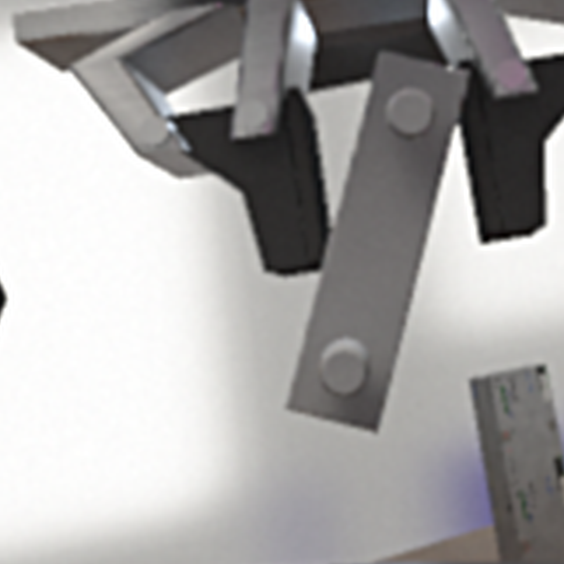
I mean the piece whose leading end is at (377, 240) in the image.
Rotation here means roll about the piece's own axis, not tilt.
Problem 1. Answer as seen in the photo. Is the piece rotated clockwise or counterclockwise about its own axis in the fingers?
Clockwise
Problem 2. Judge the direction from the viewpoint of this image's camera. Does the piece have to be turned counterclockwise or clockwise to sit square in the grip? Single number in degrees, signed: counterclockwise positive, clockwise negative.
24
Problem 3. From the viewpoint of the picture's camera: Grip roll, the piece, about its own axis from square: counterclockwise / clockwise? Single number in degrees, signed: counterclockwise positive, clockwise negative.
-24
